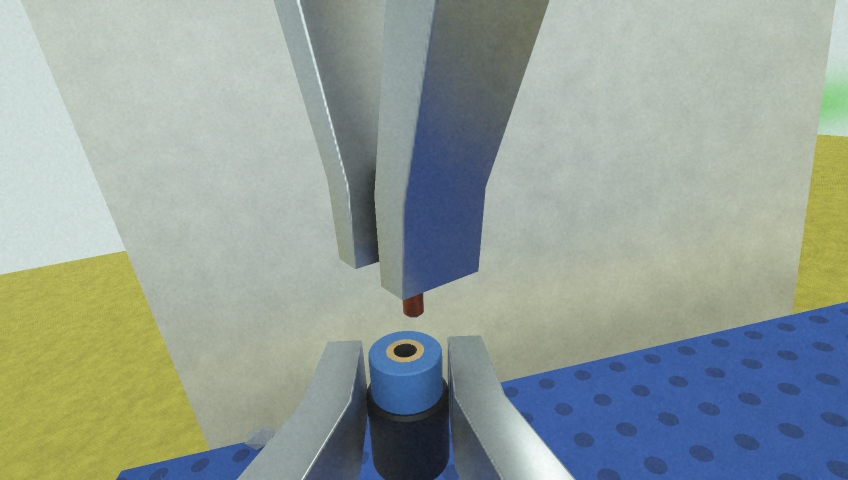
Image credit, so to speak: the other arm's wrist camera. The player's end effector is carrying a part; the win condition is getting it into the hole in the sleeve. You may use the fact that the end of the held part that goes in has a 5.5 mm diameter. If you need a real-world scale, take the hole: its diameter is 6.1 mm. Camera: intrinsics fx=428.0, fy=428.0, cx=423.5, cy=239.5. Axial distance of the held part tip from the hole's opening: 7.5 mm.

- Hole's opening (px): (405, 350)
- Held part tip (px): (413, 313)
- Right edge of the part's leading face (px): (421, 313)
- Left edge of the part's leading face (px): (406, 314)
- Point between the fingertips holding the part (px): (405, 264)
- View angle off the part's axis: 59°
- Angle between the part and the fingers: 0°
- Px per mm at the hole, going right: 3.9
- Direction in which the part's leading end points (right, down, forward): [0.03, 0.93, 0.36]
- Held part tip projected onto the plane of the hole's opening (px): (414, 338)
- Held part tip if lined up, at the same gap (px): (403, 325)

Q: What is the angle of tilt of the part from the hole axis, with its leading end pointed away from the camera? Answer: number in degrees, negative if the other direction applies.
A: 0

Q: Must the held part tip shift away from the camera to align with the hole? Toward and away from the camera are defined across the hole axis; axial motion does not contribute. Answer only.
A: No

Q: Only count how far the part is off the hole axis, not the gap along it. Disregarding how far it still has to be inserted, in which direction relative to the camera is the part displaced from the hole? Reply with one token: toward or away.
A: away
